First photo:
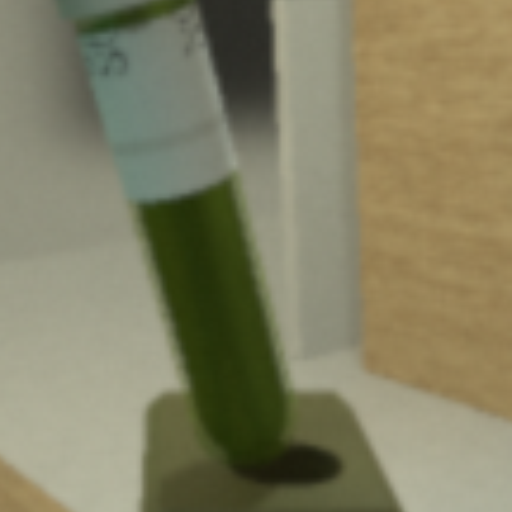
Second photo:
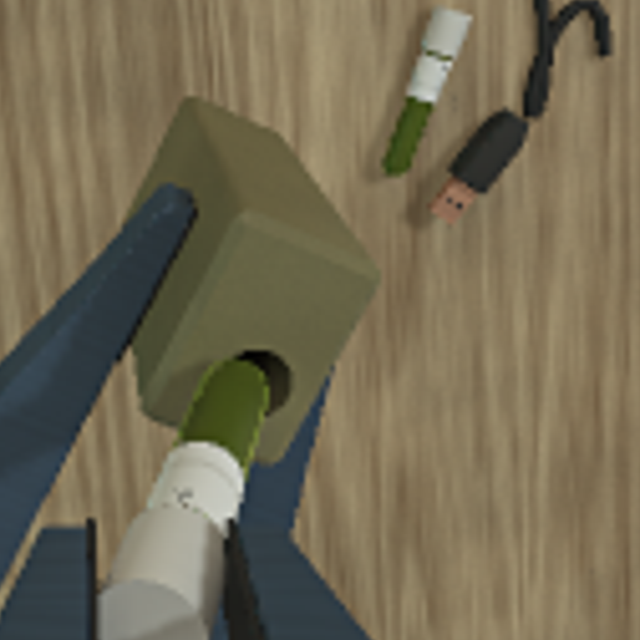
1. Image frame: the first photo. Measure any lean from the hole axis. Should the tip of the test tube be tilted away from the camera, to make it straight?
No
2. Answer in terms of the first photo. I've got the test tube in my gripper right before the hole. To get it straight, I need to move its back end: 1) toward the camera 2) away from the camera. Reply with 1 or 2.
2
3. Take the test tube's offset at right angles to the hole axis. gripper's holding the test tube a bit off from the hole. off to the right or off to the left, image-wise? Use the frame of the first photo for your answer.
to the left
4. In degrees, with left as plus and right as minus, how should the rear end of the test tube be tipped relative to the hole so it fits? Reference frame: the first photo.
-14.1°
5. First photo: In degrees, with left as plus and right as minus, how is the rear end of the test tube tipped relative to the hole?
+14.1°
